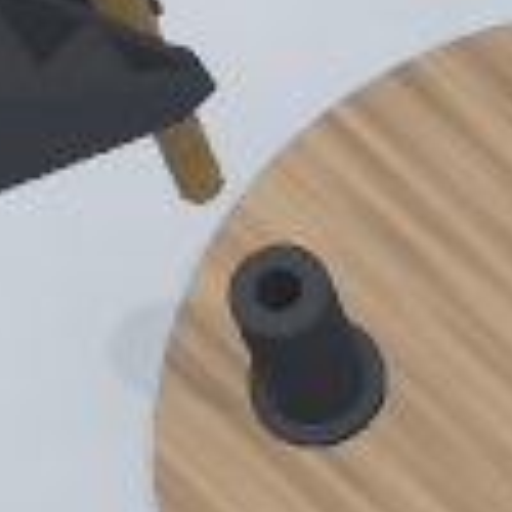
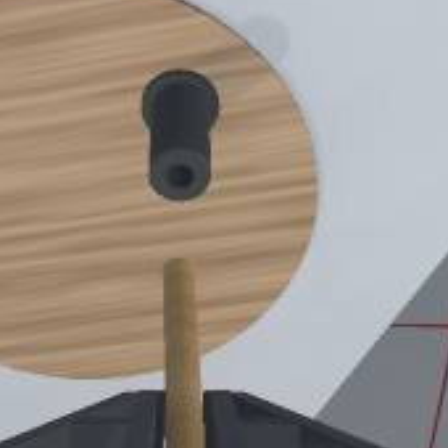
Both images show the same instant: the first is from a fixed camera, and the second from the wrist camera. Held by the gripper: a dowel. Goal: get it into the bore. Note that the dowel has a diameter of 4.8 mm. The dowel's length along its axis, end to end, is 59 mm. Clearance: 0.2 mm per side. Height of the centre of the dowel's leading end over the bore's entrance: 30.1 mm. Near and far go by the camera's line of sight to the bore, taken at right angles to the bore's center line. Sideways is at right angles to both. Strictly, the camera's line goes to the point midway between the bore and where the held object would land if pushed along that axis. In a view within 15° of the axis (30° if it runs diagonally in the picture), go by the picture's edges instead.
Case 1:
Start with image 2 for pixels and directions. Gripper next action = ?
Move the dowel 3.1 mm away from the camera. Then push it straight in.
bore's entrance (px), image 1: x=278, y=289
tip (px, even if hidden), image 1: x=201, y=186
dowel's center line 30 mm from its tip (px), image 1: x=140, y=48
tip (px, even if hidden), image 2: x=178, y=267
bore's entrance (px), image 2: x=179, y=176
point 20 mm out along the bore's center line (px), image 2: x=179, y=244
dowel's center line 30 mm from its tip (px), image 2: x=184, y=410
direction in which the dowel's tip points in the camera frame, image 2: [-0.03, -0.59, 0.81]
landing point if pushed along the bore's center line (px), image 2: x=179, y=161
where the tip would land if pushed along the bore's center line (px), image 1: x=253, y=306
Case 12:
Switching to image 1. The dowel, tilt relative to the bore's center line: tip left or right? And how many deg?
0°
